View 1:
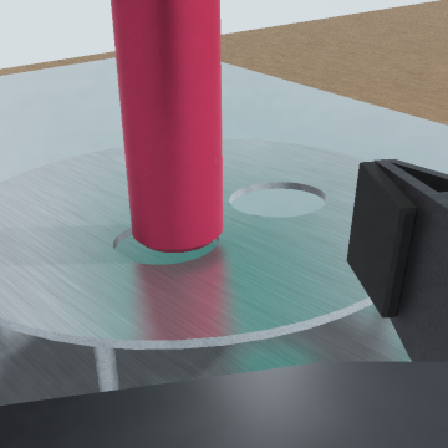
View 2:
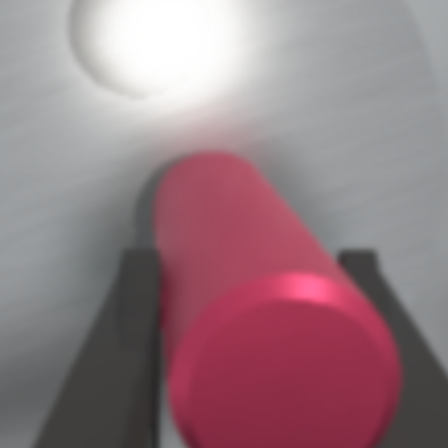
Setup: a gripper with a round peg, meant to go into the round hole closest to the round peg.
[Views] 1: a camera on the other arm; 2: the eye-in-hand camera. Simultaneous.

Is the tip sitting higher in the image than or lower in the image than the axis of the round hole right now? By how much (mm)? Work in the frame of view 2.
3.0 mm higher
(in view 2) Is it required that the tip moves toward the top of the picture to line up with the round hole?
No
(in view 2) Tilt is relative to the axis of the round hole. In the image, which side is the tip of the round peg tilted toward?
Left
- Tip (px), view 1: (177, 235)
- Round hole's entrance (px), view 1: (165, 240)
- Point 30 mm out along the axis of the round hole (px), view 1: (158, 137)
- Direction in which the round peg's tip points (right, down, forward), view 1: [0.08, 0.85, 0.52]
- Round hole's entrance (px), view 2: (202, 220)
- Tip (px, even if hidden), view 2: (212, 208)
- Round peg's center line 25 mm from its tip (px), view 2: (222, 232)
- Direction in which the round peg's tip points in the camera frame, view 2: [-0.03, -0.26, 0.97]
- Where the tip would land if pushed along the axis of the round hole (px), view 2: (212, 207)
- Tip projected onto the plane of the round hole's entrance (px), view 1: (178, 241)
